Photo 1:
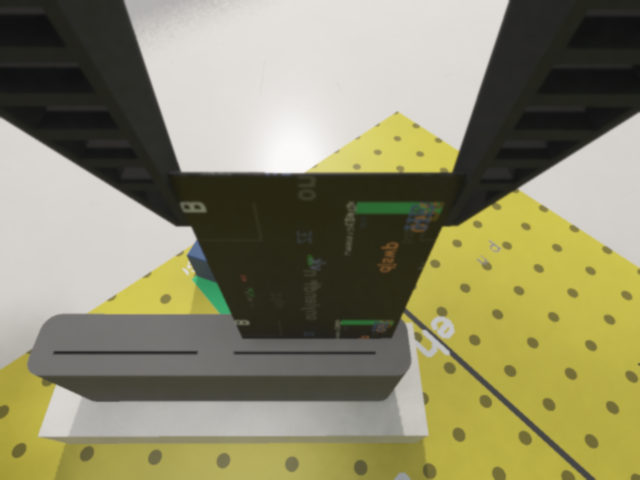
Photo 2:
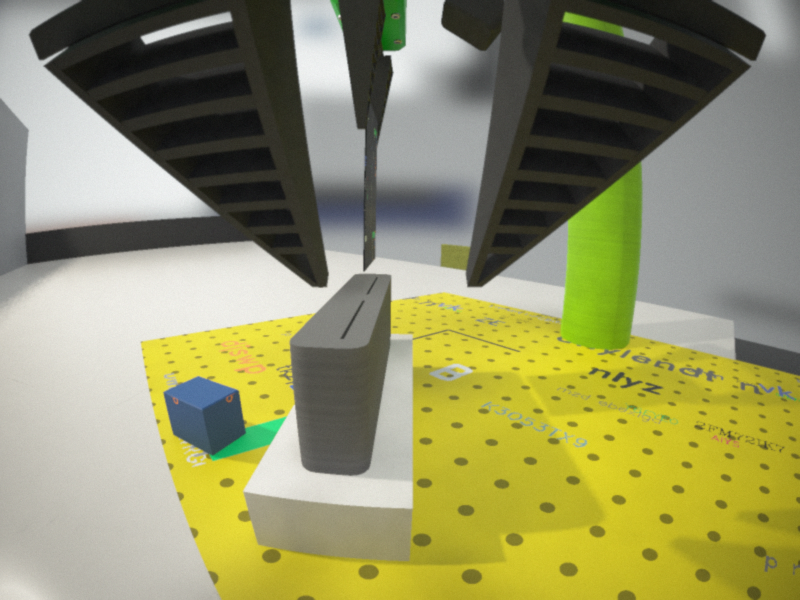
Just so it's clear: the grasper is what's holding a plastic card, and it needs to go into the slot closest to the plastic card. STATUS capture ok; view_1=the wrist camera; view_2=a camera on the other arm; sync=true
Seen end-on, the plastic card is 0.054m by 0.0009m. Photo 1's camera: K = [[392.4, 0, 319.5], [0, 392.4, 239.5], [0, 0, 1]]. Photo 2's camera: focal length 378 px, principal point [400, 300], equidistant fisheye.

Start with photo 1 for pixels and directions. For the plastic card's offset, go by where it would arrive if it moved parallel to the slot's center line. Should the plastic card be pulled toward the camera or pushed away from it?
pulled
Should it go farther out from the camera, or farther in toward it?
Farther in toward the camera, 2.1 mm.
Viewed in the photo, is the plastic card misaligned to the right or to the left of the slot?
Right
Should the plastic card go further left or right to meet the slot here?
left
